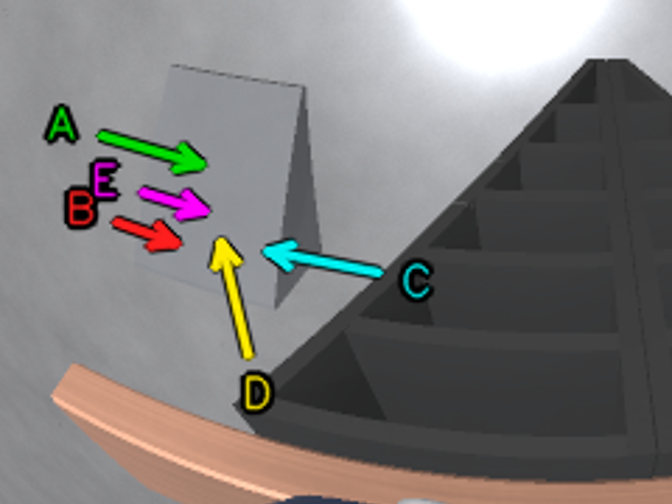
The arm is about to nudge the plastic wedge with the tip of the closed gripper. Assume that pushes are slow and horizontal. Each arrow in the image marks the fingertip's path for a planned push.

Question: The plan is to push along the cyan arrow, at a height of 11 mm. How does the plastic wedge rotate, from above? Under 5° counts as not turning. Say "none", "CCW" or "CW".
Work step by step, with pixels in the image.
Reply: The push goes from [378, 272] to [269, 251].
In the image, it goes mostly left.
The center of mass is at [228, 198]. Projected to the push's height, it's at [233, 193].
The push's line passes below the center of mass.
Pushing left, below the center of mass, turns it clockwise.
Answer: CW
